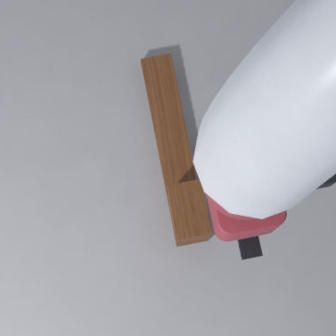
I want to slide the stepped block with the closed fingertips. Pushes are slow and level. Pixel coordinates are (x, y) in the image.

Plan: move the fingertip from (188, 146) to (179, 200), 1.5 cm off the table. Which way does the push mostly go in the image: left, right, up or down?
down

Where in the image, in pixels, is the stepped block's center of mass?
(181, 182)

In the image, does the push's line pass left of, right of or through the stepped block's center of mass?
Through it

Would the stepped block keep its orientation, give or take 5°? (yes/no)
yes
